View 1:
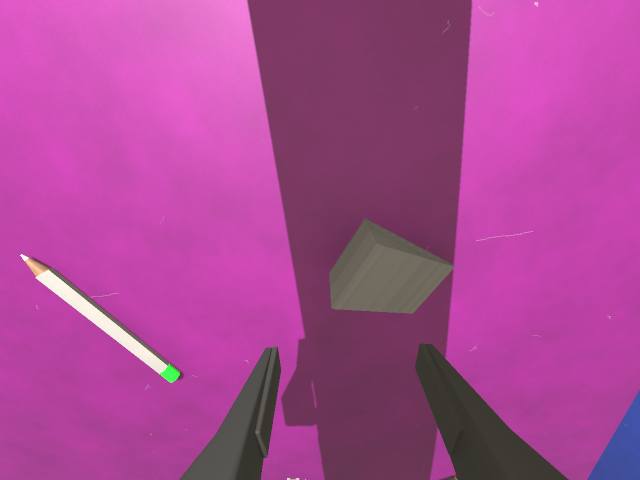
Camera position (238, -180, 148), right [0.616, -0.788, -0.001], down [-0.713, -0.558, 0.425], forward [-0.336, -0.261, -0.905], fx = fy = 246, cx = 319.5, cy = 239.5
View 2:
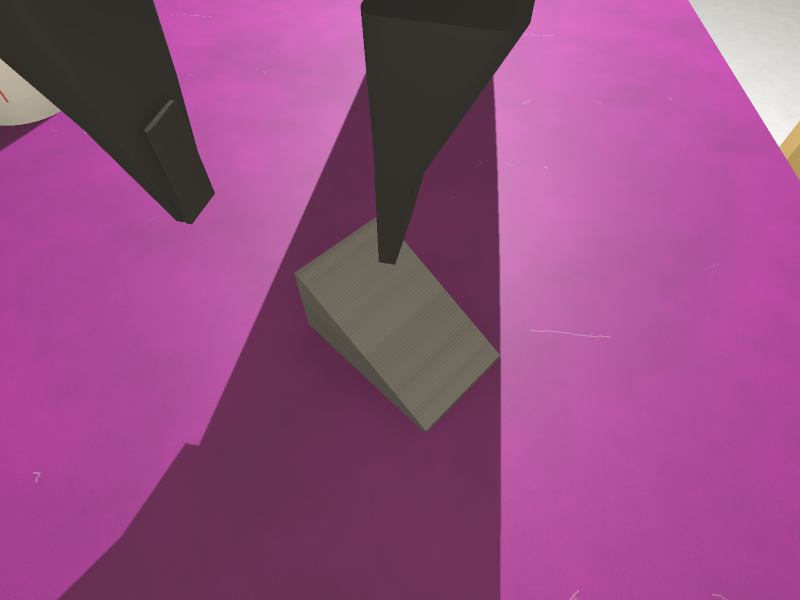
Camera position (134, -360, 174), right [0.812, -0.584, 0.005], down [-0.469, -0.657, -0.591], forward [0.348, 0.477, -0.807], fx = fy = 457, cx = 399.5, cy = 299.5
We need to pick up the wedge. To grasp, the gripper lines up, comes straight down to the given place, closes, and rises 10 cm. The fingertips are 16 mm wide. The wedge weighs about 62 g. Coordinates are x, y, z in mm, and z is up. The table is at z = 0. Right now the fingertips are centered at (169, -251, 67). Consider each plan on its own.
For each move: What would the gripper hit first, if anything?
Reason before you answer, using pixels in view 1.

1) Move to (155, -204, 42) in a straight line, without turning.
Path of the gripper's tip: (348, 356) to (259, 292)
Height above the table: 67 mm to 42 mm
Nothing is in the way.
Answer: Nothing

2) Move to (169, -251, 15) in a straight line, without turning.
Path of the gripper's tip: (348, 356) to (339, 289)
Height above the table: 67 mm to 15 mm
After 45 mm, a finger hits the wedge at (393, 285).
Answer: The wedge
